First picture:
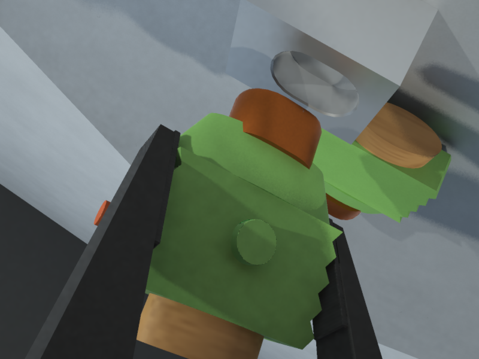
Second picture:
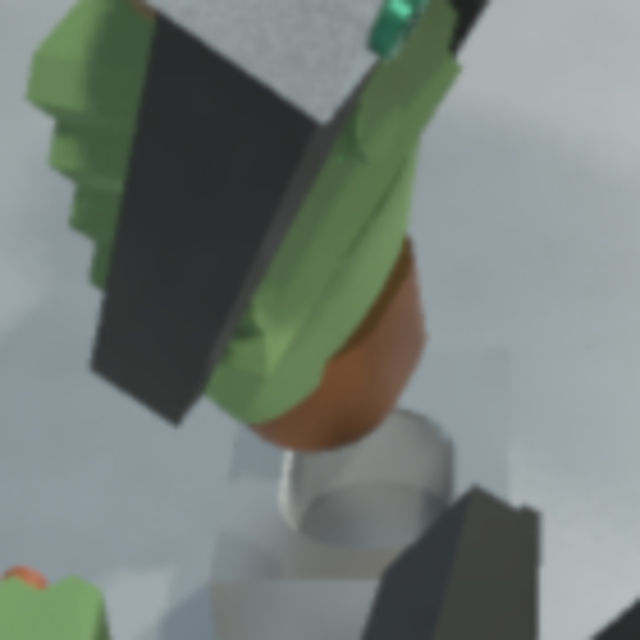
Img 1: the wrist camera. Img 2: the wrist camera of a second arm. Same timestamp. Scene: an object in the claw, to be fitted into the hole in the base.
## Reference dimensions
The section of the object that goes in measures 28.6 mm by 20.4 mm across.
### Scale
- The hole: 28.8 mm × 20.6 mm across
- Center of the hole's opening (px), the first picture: (313, 85)
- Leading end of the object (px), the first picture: (279, 113)
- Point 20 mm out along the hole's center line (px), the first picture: (284, 133)
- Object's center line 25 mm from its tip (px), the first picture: (254, 187)
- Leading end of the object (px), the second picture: (334, 372)
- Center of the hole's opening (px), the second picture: (368, 474)
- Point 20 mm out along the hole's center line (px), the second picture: (360, 340)
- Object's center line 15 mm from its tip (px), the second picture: (314, 282)
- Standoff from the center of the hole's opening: 12 mm
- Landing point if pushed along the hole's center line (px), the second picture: (340, 453)
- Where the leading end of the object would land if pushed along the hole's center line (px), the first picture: (297, 85)
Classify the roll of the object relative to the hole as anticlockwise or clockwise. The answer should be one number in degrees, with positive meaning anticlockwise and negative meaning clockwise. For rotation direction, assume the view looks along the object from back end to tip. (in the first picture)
-22
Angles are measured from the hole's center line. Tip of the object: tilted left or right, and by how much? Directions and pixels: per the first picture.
Left by 11°
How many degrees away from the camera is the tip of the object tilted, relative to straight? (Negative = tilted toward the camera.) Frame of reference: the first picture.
-4°
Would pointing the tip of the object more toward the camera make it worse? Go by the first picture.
Yes
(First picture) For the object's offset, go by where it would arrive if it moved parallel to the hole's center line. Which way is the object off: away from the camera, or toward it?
away
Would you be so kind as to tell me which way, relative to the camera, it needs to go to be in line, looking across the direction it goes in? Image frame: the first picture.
Toward the camera
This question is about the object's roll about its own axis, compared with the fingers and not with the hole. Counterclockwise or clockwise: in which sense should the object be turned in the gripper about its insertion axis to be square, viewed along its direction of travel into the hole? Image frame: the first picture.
Clockwise
